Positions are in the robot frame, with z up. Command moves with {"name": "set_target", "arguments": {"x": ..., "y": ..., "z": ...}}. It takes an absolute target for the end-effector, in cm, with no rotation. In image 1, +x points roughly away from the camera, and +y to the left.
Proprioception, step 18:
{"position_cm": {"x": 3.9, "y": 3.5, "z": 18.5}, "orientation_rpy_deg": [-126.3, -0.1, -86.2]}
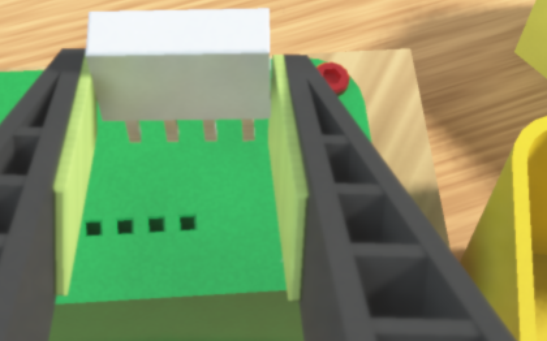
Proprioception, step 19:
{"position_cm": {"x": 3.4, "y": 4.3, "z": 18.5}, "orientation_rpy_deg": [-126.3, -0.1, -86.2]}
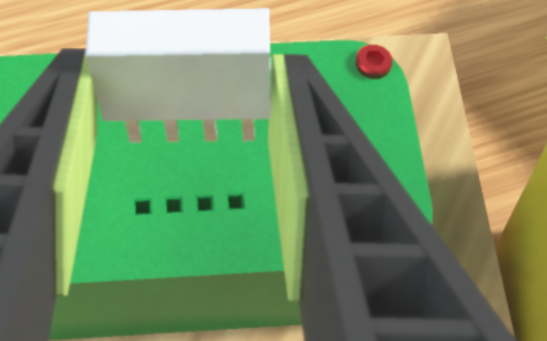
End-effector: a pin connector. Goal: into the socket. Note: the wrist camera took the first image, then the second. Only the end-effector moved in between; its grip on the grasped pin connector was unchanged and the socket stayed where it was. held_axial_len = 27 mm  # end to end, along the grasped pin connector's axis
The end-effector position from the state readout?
{"x": 3.4, "y": 4.3, "z": 18.5}
